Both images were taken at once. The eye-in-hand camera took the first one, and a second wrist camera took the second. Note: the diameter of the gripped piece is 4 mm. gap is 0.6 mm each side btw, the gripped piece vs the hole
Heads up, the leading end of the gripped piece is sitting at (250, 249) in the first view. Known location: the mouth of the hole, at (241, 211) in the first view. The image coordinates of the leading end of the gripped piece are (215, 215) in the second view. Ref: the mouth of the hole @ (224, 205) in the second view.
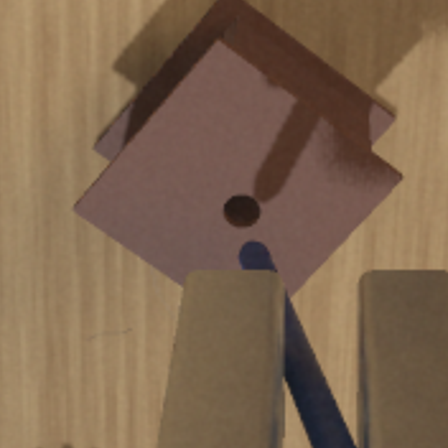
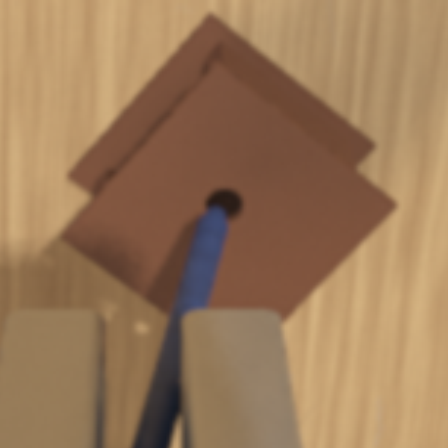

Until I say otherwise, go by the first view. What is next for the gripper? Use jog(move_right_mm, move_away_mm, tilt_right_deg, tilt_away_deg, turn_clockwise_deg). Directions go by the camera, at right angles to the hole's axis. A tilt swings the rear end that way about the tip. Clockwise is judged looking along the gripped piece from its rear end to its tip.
jog(-1.7, -1.8, -11, 9, 0)
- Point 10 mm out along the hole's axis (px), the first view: (237, 248)
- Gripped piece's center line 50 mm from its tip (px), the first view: (329, 436)
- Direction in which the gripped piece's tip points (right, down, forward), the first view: [-0.20, -0.23, 0.95]
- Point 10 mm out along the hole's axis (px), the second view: (228, 241)
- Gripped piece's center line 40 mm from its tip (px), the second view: (154, 434)
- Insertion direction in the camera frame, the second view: [0.00, -0.37, 0.93]
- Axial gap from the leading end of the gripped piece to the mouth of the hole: 6.7 mm
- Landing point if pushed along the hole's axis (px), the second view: (213, 192)
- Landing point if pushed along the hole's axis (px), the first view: (253, 224)
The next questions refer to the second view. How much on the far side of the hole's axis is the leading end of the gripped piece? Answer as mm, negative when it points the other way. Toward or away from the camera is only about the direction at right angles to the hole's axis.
-2.1
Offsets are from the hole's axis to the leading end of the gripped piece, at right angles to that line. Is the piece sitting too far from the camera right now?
No
